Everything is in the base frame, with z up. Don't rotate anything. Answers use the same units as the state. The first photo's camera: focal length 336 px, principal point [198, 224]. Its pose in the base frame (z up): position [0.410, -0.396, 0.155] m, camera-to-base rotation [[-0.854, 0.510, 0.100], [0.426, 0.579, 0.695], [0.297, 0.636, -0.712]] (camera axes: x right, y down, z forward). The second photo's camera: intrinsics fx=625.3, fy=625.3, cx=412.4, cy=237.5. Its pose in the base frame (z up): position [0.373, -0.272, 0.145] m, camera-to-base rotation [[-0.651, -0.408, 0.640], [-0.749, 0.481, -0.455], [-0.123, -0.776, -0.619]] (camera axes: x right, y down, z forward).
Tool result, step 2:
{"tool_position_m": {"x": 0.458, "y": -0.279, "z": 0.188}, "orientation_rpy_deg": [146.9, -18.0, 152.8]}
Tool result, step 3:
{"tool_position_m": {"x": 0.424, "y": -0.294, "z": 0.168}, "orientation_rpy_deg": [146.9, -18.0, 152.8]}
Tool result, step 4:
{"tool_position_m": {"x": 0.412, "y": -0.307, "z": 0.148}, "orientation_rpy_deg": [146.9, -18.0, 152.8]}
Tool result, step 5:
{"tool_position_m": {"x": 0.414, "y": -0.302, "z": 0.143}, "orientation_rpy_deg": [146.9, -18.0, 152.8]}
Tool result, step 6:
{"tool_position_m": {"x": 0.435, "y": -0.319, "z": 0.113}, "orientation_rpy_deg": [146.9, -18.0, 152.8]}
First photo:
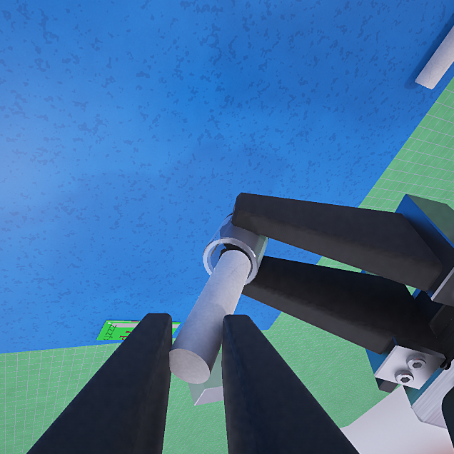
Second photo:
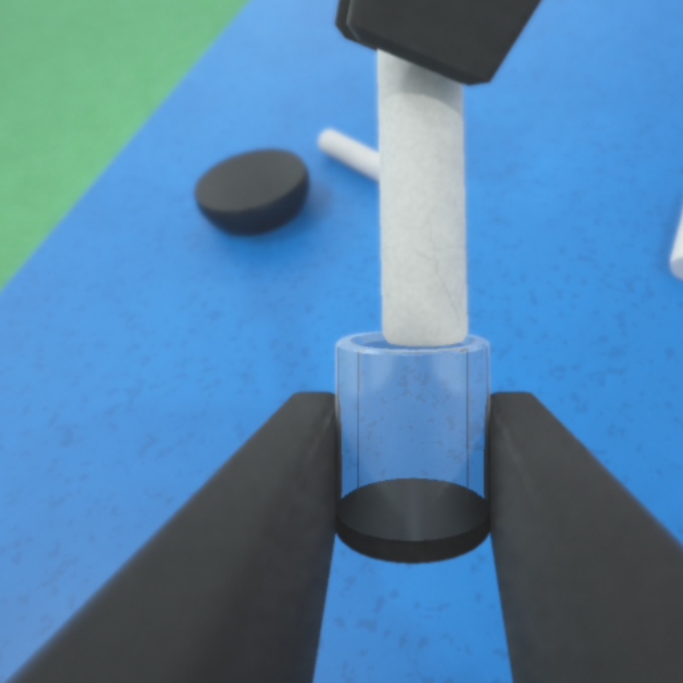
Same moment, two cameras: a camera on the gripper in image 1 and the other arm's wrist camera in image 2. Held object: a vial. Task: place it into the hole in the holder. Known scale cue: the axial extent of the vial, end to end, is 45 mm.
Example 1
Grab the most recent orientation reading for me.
[146.9, -18.0, 152.8]
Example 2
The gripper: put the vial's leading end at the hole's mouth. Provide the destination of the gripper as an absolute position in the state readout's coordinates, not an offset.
{"x": 0.437, "y": -0.319, "z": 0.112}
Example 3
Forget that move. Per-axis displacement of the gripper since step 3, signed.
{"x": 0.011, "y": -0.025, "z": -0.055}
